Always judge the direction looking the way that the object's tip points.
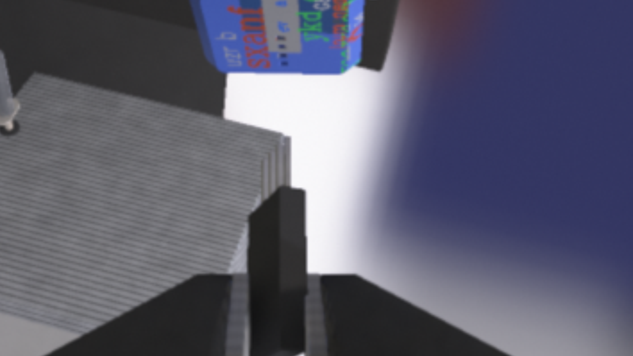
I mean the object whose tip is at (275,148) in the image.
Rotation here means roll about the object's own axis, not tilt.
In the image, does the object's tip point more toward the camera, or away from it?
away

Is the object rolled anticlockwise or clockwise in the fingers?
clockwise
